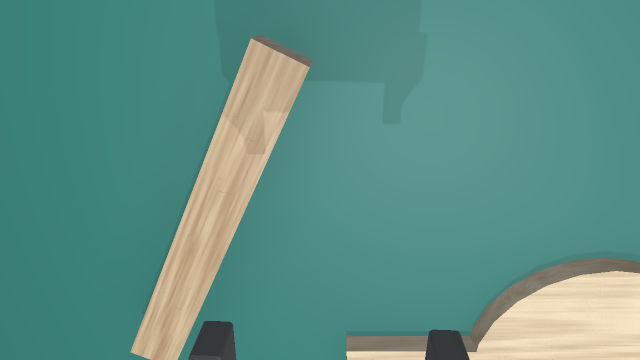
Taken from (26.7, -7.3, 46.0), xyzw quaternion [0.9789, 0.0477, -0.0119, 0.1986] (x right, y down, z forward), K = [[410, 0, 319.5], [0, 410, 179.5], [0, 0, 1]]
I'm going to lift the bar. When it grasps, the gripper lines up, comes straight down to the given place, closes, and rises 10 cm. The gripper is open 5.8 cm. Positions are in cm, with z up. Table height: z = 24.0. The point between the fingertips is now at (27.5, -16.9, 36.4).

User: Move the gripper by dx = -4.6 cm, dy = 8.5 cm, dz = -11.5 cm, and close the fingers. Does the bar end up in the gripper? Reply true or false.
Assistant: false
